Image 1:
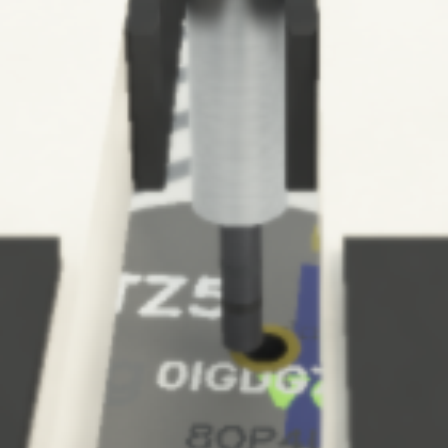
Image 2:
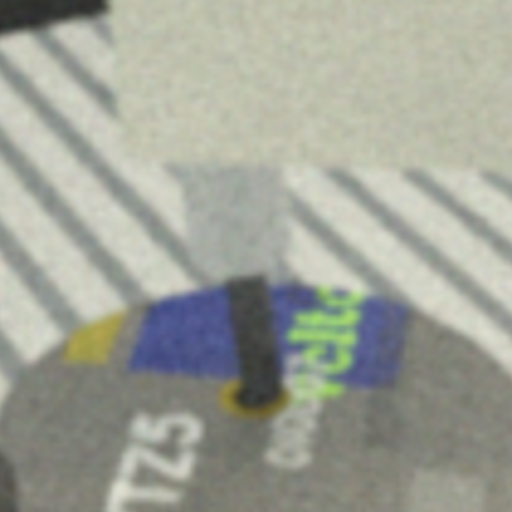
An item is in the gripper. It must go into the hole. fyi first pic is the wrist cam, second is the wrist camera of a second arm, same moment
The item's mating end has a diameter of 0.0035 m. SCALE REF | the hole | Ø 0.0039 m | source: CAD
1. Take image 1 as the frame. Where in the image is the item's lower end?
[242, 345]
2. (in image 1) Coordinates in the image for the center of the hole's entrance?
[264, 348]
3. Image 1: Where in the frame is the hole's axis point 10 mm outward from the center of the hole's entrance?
[263, 254]
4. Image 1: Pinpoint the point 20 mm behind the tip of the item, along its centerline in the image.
[239, 135]
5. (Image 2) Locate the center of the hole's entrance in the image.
[255, 397]
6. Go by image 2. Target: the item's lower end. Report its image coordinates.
[264, 399]
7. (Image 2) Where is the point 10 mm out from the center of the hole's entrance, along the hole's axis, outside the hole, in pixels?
[252, 293]
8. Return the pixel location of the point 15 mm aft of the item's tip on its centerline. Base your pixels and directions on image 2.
[240, 237]
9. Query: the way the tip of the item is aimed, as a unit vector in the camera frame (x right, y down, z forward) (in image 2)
[0.10, 0.81, 0.58]
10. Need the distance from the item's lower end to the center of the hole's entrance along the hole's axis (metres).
0.0011
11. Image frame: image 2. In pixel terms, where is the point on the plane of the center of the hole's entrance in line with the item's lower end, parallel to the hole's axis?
[264, 410]
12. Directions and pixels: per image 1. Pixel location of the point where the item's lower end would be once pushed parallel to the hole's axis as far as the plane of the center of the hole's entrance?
[242, 355]
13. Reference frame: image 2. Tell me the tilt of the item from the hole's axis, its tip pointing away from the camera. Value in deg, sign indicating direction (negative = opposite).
-1
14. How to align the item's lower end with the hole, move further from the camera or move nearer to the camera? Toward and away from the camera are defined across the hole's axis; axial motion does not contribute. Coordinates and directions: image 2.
Further
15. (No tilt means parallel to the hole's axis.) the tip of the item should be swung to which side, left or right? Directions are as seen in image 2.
left
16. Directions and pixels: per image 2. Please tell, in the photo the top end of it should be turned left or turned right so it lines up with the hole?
right
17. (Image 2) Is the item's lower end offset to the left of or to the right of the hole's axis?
Right
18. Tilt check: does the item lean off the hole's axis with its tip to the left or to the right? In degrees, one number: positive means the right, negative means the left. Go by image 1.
0
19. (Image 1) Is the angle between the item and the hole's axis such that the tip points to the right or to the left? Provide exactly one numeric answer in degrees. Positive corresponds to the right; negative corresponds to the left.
0
